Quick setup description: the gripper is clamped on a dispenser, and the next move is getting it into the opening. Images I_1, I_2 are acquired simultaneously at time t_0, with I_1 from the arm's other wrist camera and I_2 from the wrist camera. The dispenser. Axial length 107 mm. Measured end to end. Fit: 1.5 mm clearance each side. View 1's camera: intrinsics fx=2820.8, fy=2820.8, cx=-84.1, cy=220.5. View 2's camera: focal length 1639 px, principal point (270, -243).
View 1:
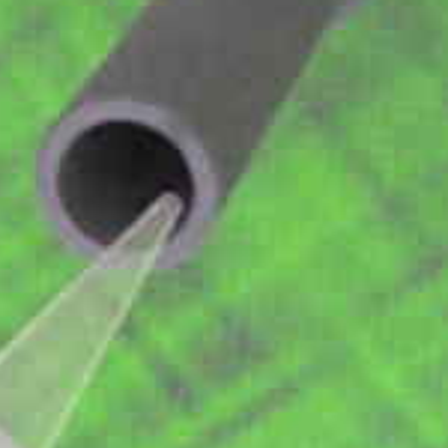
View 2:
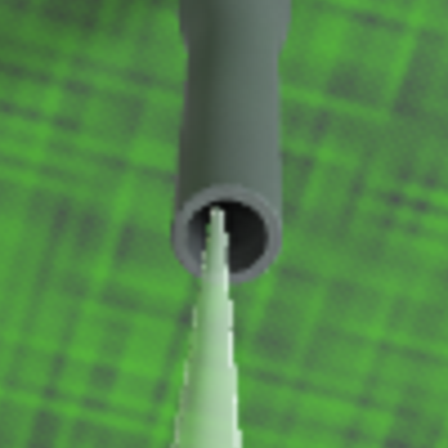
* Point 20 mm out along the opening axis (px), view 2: (223, 325)
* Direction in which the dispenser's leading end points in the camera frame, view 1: [0.33, -0.33, 0.88]
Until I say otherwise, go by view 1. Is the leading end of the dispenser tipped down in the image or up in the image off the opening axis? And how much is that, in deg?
Down, 1.3°
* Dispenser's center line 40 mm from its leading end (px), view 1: (20, 401)
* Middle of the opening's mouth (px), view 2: (226, 237)
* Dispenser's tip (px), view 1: (171, 203)
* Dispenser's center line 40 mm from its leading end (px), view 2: (207, 417)
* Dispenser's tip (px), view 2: (217, 213)
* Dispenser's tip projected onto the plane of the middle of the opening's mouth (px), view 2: (217, 212)
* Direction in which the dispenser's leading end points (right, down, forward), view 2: [0.00, -0.30, 0.95]
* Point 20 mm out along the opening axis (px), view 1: (60, 281)
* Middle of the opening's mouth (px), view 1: (125, 186)
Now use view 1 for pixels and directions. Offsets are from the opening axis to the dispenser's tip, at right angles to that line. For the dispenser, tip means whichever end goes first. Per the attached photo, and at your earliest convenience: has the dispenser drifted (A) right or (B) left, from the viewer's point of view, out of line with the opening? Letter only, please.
A
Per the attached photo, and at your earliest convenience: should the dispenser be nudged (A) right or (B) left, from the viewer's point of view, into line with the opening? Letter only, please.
B
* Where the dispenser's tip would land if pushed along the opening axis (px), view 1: (172, 202)
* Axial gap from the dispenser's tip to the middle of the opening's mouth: 0.2 mm
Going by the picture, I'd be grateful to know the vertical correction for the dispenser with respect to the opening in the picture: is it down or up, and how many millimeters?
Up, 0.9 mm
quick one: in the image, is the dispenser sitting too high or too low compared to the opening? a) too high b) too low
b
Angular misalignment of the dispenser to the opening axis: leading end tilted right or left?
Right
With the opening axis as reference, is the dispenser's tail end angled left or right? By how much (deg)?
Left, 1.8°
